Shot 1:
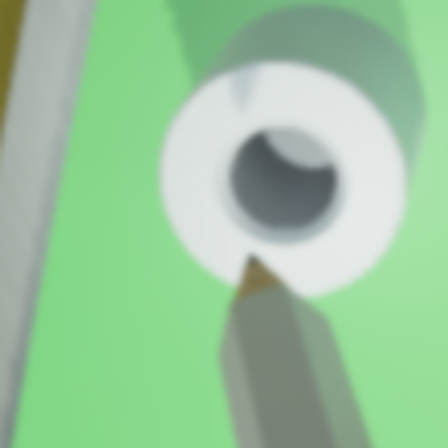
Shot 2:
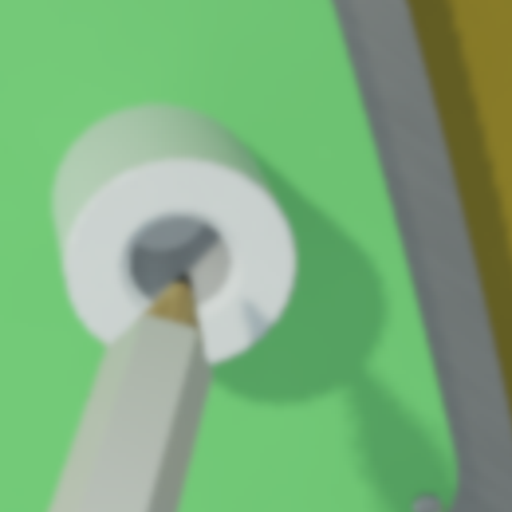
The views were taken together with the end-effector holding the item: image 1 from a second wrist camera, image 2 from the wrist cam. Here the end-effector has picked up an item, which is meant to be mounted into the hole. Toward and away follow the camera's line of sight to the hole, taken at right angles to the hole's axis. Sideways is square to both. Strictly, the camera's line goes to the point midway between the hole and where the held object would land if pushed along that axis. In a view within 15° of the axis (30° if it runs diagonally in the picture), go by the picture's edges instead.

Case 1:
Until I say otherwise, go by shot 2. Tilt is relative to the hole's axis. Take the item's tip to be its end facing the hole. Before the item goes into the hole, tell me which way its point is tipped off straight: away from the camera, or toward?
Toward
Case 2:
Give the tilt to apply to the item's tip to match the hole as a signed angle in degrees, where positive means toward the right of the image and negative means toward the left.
-16°
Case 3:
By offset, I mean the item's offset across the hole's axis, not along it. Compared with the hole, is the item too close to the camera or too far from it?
Too close
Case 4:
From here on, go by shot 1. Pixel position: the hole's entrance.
[280, 182]
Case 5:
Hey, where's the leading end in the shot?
[251, 257]
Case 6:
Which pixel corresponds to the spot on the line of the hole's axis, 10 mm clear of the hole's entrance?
[264, 215]
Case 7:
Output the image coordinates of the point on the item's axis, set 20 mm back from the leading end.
[274, 343]
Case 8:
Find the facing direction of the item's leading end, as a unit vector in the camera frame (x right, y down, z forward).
[-0.25, -0.34, 0.91]
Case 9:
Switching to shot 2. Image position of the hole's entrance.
[181, 267]
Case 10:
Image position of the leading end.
[186, 276]
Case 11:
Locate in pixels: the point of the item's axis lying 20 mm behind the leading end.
[158, 366]
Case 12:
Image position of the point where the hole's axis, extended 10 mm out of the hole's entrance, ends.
[192, 297]
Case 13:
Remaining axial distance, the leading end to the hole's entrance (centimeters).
1.3 cm
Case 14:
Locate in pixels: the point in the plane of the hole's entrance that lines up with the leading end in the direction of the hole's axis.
[172, 239]
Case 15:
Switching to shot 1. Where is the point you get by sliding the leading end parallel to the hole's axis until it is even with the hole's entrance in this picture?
[272, 214]
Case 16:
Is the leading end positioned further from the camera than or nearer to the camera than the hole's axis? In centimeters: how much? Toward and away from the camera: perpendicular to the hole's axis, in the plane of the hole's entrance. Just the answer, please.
0.4 cm further
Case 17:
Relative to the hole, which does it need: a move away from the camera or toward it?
toward
